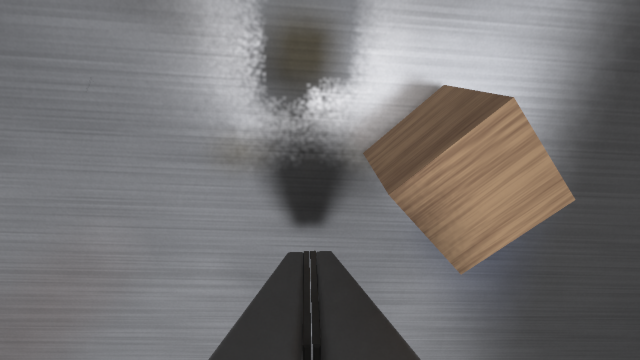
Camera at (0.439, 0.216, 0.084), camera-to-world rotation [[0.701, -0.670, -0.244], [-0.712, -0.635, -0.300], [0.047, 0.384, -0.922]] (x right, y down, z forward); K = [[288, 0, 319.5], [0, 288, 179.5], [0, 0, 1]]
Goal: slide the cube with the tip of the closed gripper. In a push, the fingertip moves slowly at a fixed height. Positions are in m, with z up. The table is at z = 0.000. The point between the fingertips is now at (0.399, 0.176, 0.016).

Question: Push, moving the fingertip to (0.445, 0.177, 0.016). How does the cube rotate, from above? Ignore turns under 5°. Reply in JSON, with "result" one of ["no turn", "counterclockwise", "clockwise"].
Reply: {"result": "clockwise"}

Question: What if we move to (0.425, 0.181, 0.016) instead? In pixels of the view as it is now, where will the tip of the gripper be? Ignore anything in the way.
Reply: (365, 200)

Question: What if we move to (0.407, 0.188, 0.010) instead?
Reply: (301, 216)

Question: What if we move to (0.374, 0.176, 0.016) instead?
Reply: (256, 314)

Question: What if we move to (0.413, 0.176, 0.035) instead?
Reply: (358, 286)

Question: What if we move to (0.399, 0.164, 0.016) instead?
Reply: (337, 289)
